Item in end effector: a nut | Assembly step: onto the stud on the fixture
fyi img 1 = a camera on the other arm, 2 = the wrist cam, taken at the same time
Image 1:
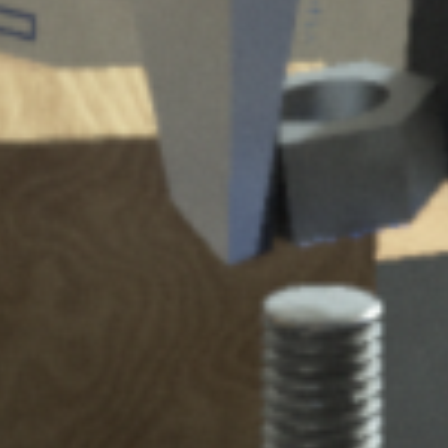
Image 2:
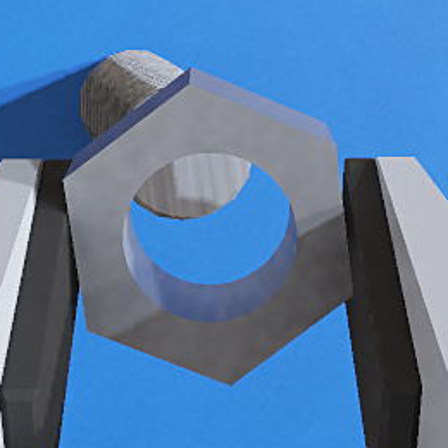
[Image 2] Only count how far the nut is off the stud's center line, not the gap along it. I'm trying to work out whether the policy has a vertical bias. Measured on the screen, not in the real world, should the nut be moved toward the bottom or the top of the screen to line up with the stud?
Top

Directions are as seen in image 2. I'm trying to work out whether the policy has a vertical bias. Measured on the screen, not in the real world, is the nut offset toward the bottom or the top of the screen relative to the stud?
Bottom

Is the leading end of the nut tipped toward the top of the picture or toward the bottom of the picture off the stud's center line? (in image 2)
up

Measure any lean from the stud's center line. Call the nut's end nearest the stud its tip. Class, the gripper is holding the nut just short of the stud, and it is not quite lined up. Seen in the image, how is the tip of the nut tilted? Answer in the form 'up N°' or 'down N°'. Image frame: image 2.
up 2°

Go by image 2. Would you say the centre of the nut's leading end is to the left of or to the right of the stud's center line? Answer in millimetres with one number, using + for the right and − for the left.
0.2

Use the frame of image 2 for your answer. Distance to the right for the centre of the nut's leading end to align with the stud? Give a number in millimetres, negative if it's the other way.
-0.2
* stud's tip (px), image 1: [321, 303]
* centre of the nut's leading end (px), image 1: [338, 199]
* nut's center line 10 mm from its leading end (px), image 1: [325, 102]
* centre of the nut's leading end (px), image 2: [210, 207]
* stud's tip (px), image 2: [185, 153]
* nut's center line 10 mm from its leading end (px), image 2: [210, 237]
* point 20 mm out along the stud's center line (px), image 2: [228, 194]
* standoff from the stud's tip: 11.1 mm
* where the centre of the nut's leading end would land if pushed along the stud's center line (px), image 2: [188, 184]
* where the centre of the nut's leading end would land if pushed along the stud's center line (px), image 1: [337, 310]

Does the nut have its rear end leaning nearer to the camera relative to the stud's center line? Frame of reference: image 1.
yes

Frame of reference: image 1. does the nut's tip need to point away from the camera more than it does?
no
